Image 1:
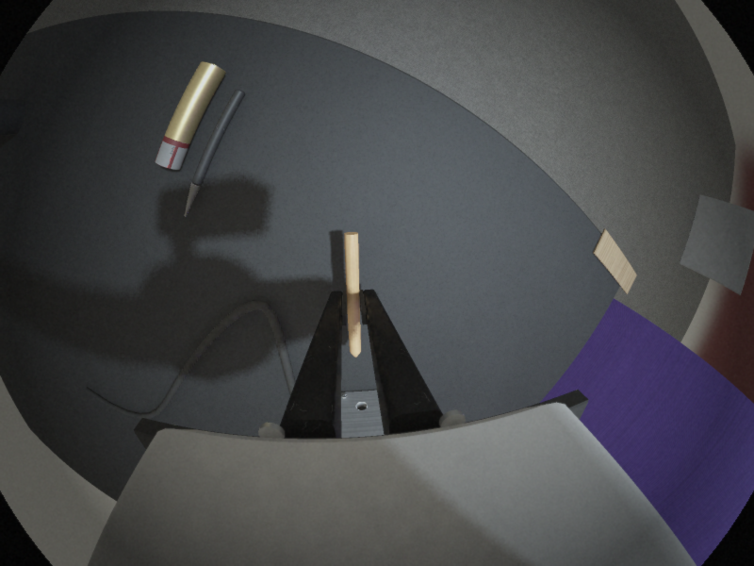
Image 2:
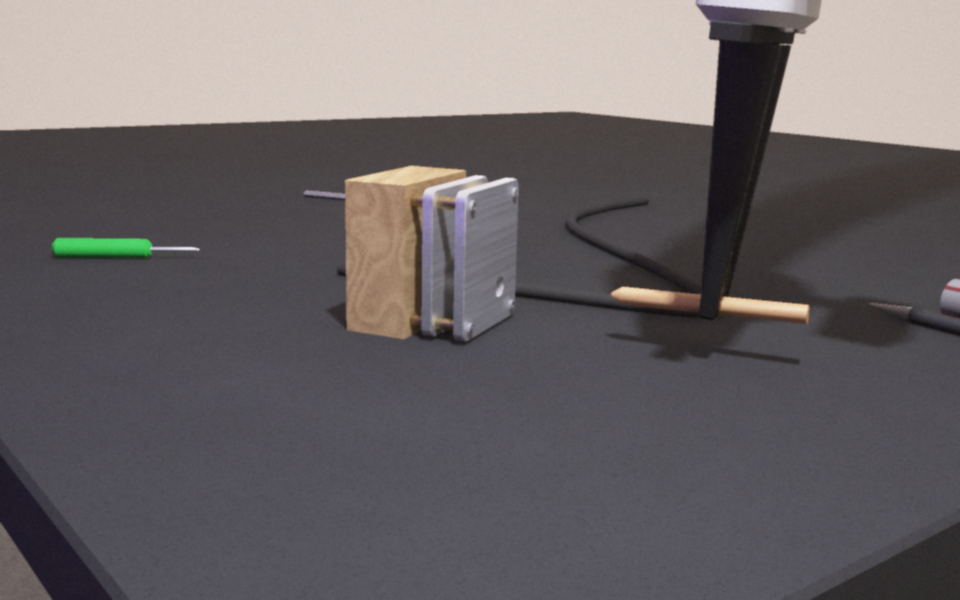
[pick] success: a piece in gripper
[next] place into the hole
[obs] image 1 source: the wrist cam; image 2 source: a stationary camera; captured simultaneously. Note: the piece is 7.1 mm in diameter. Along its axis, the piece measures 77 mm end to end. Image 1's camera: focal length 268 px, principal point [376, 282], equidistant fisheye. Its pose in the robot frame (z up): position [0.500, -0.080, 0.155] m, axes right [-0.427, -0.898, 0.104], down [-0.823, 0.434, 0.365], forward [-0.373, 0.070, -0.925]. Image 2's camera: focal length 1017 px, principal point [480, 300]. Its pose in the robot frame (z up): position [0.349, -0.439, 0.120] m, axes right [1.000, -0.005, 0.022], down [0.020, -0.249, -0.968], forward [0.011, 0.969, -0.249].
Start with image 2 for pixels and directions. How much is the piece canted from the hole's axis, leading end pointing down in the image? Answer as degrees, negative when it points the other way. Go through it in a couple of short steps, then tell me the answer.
Leading end at [612, 294]
50 mm back along its center line: [735, 307]
If it were straight, that would be at [735, 310]
The difference has a component of 2.8 px up in the image
At about 2.57 px/mm, that's 2.8 / 2.57 = 1.1 mm
Its back end leans asin(1.1 / 50) = 1° that way, so its leading end points down in the image
=> 1
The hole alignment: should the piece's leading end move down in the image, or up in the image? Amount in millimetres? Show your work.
Leading end at [612, 294], hole at [499, 286]
Gap along the axis ≈ 49.2 mm
Pushed straight in, it lands at [501, 281]
Its miss has a component of 5.5 px up in the image
Scale that way ≈ 2.34 px/mm
Offset = 5.5 / 2.34 = 2.4 mm
=> 2.4 mm down
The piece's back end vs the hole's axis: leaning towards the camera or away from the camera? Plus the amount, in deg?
1° towards
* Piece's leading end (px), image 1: [355, 356]
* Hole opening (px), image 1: [361, 405]
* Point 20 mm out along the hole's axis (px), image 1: [360, 387]
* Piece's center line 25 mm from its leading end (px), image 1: [354, 322]
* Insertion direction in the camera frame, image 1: [0.01, 0.93, 0.37]
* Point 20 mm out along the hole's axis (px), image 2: [543, 291]
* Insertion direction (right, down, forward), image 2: [-0.91, -0.12, 0.39]
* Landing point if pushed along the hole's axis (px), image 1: [359, 407]
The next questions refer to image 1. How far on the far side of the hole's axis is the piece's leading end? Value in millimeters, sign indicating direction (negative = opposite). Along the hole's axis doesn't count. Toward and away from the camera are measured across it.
-2.0
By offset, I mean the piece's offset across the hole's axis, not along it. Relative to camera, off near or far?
Near
